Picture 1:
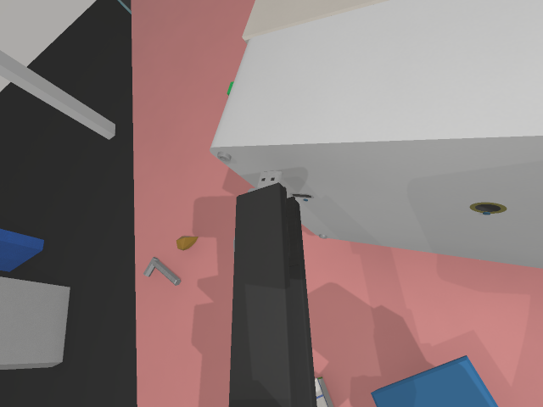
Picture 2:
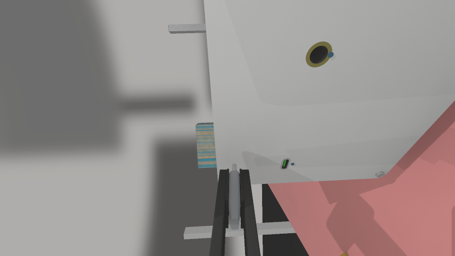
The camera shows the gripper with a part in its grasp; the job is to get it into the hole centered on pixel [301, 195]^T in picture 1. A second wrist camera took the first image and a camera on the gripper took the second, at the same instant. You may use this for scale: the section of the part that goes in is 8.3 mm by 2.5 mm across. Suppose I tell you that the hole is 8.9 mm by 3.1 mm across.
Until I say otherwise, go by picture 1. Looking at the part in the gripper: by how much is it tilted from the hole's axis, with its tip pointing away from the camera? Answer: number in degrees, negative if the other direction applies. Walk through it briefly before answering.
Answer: Tip at x=272, y=172
10 mm back along its center line: x=265, y=199
If it were straight, that would be at x=264, y=200
The difference has a component of 0.9 px nearer to the camera
At about 0.89 px/mm, that's 0.9 / 0.89 = 1.0 mm
Its tail end leans asin(1.0 / 10) = 6° that way, so its tip points further from the camera
So: 6

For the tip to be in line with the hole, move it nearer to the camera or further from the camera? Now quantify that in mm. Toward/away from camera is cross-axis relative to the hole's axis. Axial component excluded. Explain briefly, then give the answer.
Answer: Picture 1: tip at x=272, y=172, hole at x=301, y=195
Picture 2: tip at x=234, y=168, hole at x=285, y=164
Let g be the gap along the axis, d the offset away from picture 1's camera, and s the offset to the right in picture 1
s ≈ -12.8 mm
In picture 1 it looks -5.1 mm out along the axis: 0.95 g + 0.32 d + 0.02 s = -5.1
In picture 2 it looks -27.1 mm across the axis (right is positive): 0.59 d + 0.81 s = -27.1
Solving: g = 4.5 mm, d = -28.4 mm
So: 28.4 mm further

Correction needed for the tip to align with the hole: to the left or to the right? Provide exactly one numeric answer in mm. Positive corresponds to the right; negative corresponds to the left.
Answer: 12.8

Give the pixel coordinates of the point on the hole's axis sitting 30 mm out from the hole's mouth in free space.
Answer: x=284, y=265

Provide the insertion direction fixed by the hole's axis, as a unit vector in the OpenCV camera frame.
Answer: [0.25, -0.92, 0.28]

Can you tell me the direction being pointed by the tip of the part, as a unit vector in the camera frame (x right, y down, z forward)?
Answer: [0.22, -0.90, 0.38]

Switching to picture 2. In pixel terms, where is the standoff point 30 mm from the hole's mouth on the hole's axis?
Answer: x=302, y=214

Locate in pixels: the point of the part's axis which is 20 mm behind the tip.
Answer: x=234, y=200

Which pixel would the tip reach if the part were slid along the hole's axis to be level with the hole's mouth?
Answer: x=233, y=162

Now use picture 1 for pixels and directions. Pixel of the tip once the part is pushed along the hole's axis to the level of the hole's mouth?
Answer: x=275, y=160

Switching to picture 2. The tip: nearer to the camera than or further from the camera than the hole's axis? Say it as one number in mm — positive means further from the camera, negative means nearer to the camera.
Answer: -11.3

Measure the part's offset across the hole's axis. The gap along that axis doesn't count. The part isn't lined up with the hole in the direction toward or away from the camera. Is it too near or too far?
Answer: Too near
